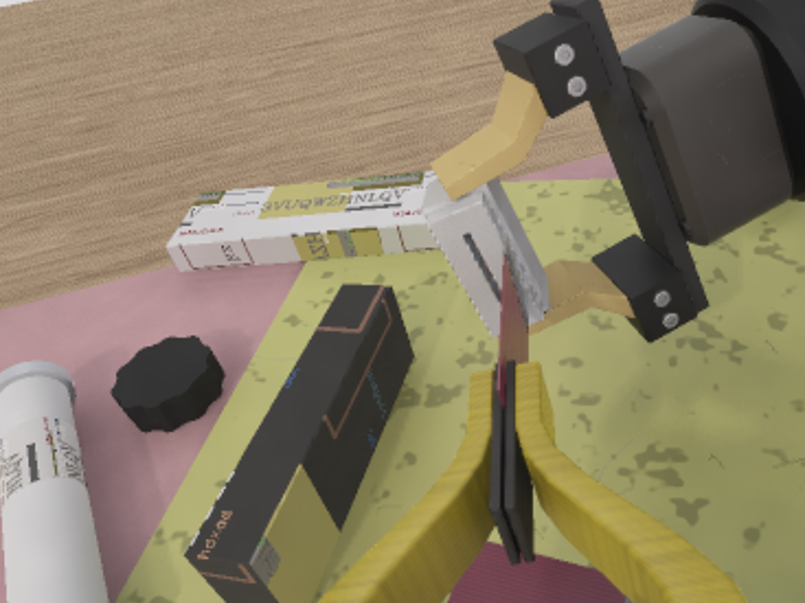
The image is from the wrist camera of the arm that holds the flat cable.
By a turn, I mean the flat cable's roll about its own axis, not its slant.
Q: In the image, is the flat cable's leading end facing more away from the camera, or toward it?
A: Away
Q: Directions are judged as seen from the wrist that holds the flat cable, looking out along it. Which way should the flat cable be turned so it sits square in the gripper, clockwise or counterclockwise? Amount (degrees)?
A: 0°
